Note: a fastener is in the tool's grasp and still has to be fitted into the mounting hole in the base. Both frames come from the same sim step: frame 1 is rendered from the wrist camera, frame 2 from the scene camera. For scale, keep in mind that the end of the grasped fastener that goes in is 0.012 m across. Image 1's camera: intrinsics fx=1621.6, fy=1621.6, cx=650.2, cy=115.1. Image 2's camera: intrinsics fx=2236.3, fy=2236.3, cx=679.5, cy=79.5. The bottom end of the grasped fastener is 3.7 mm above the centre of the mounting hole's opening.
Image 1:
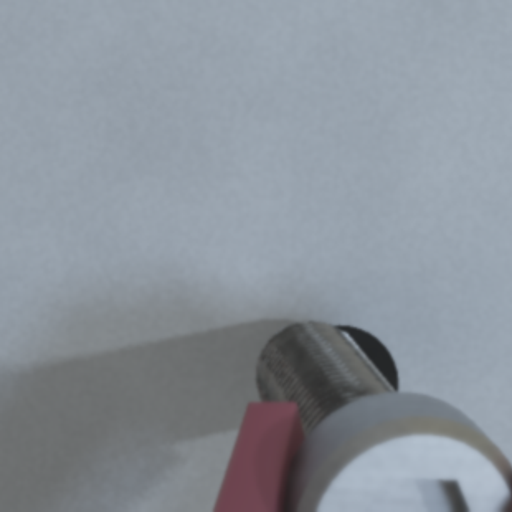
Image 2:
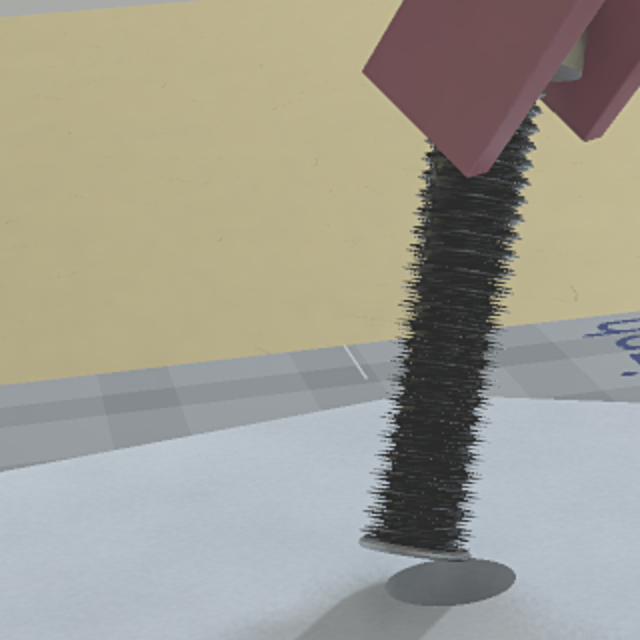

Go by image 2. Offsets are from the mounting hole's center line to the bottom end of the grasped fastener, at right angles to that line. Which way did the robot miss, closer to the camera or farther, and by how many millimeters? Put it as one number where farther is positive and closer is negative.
-1 mm
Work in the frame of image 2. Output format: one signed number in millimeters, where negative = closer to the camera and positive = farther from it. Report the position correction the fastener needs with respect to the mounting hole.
1
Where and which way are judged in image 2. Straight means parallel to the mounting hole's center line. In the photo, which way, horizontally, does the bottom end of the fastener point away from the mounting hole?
Left
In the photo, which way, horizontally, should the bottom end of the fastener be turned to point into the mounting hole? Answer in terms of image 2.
Right
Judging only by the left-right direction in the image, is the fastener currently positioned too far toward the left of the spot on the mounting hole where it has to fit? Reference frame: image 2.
Yes
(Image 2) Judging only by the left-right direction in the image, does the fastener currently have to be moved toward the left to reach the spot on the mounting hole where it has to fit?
No
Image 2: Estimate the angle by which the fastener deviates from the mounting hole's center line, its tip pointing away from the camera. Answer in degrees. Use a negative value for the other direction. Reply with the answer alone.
-16.3
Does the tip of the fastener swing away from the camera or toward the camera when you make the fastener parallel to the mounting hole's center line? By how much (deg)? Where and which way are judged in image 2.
16.3° away
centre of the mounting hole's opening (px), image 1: [340, 382]
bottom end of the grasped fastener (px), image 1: [307, 370]
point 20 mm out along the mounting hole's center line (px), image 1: [301, 425]
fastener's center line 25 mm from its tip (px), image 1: [342, 424]
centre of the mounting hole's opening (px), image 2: [450, 581]
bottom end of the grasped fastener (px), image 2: [414, 553]
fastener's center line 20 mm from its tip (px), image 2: [446, 357]
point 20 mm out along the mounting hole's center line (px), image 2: [440, 392]
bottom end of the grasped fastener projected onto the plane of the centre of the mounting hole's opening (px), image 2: [416, 588]
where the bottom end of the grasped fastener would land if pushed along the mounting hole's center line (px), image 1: [314, 363]
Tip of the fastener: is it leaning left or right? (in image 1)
Left.
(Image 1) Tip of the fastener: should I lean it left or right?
Right.
